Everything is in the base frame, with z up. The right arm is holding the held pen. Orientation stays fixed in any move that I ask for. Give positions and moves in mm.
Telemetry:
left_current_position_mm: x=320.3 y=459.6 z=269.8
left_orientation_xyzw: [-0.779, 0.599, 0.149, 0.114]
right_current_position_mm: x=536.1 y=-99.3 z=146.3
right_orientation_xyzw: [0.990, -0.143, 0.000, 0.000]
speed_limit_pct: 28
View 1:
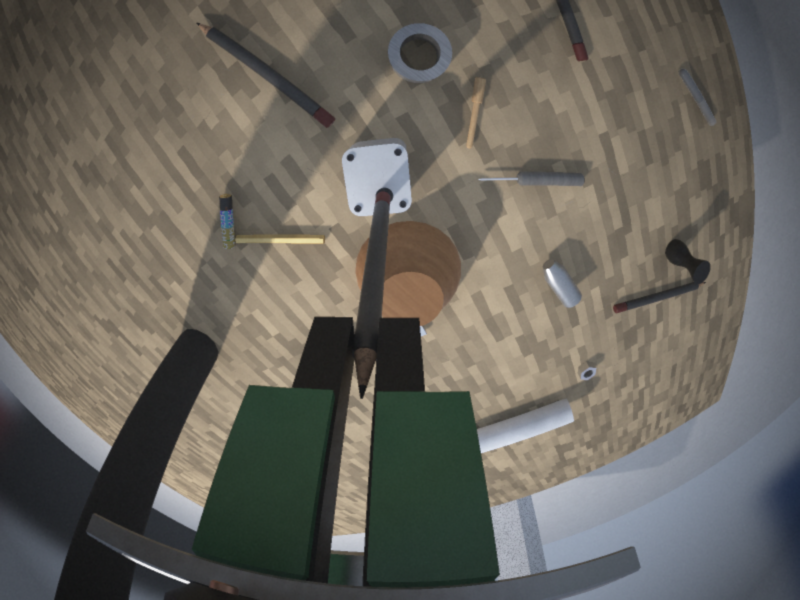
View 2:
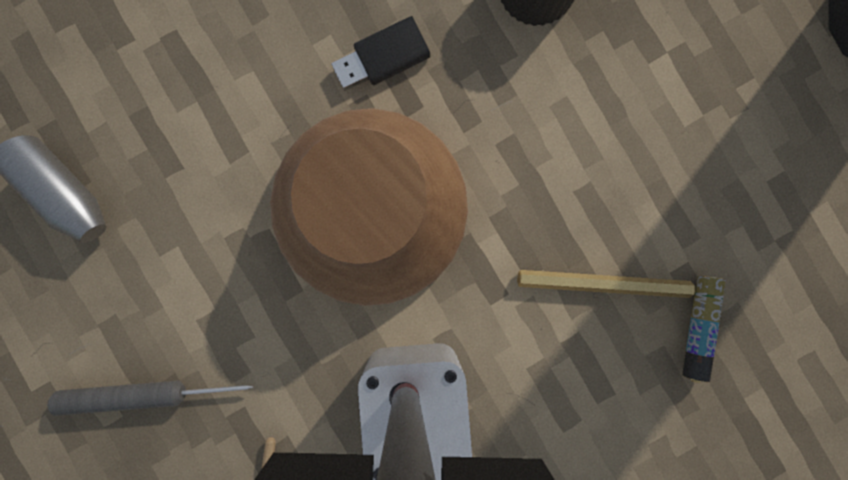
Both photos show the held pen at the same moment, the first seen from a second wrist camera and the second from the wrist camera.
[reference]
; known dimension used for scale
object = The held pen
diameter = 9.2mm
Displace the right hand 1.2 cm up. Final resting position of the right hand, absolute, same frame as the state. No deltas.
x=536.1 y=-99.3 z=158.3
